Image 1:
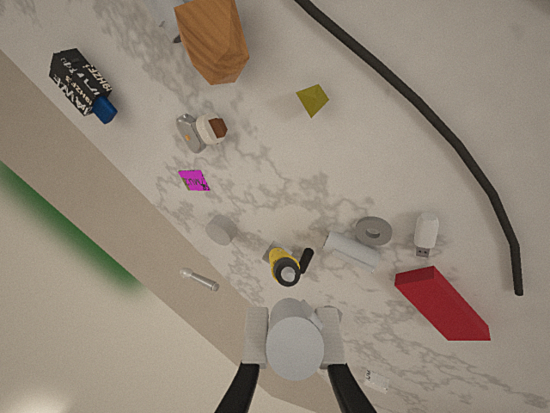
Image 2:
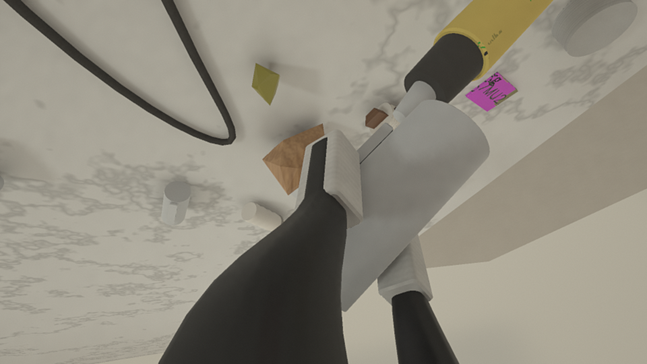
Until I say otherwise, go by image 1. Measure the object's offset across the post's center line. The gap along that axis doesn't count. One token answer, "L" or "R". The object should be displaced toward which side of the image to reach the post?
R

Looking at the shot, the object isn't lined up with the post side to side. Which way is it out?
Left

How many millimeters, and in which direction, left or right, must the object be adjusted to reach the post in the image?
0.8 mm, right

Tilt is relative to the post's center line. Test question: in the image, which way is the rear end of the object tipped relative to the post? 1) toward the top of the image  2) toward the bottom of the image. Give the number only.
1

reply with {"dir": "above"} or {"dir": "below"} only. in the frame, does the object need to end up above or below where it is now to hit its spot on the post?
{"dir": "above"}

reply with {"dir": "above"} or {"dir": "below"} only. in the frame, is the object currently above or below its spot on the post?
{"dir": "below"}

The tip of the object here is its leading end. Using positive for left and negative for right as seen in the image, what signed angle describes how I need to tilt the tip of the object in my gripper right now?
3°

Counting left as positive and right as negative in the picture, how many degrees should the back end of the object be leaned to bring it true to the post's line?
-3°

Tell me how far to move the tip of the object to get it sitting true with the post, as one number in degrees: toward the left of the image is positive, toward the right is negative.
3°
